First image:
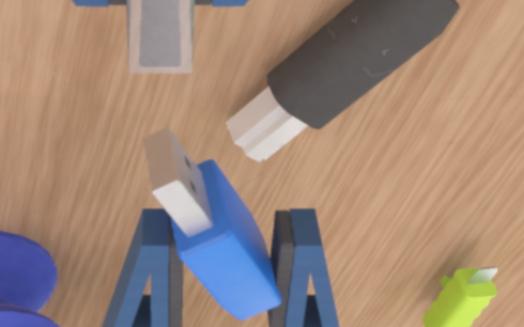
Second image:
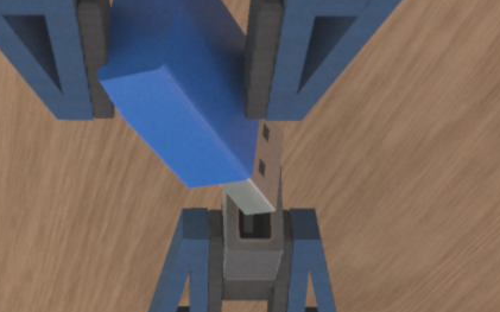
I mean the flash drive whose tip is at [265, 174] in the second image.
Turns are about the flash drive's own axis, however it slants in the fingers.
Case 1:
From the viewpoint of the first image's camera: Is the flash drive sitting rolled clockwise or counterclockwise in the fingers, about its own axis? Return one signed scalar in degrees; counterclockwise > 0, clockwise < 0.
8
